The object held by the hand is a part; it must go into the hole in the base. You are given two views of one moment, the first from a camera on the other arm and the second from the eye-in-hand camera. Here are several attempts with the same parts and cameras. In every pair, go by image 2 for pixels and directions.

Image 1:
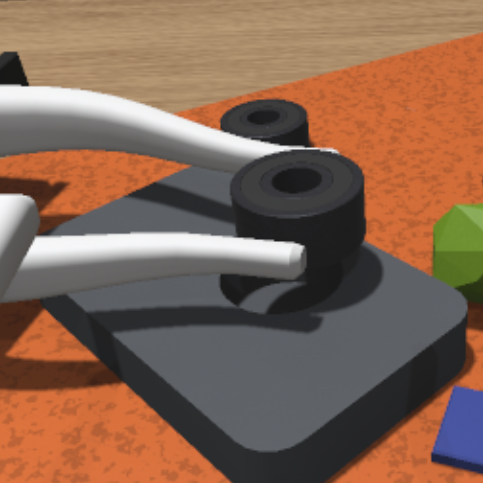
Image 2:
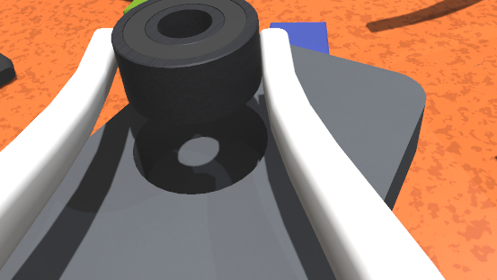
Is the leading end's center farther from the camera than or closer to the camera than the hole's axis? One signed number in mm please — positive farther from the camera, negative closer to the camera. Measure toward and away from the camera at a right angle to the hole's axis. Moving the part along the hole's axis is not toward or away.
6.9
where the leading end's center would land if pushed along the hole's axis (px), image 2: (201, 120)

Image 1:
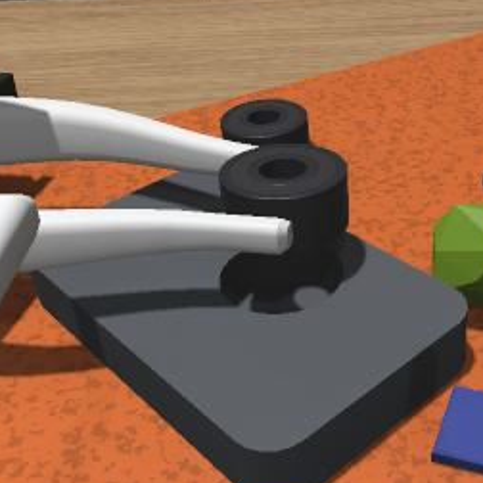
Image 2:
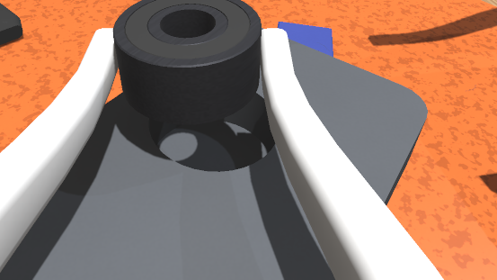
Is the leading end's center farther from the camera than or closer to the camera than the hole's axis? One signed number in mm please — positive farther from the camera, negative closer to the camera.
1.2
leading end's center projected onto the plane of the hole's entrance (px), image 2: (190, 116)

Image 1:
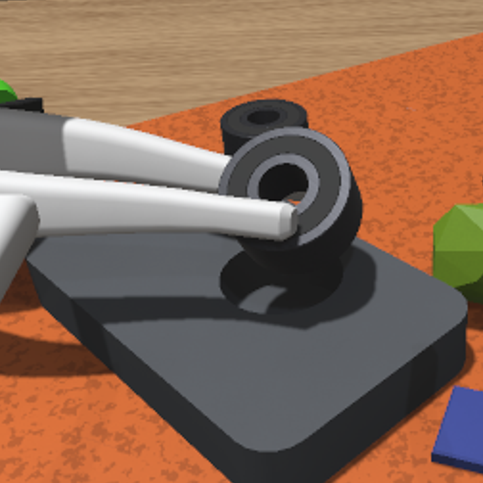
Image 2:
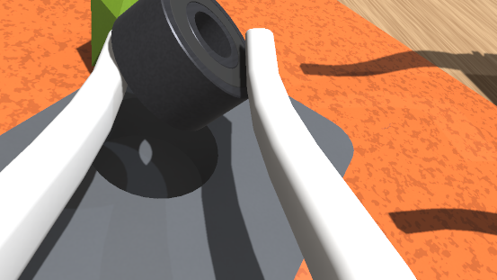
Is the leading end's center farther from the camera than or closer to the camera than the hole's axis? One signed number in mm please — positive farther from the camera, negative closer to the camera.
6.0
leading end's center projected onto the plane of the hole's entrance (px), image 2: (150, 124)

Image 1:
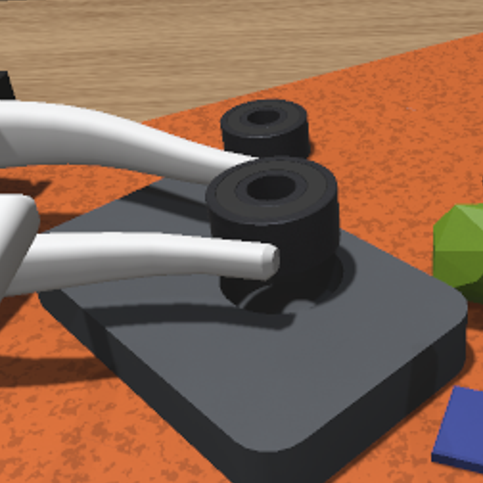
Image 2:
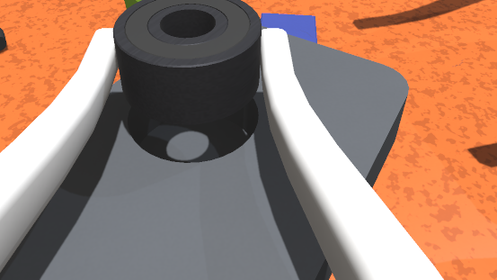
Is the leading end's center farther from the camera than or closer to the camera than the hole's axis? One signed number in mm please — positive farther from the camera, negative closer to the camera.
0.0
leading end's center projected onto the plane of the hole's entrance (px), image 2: (193, 113)
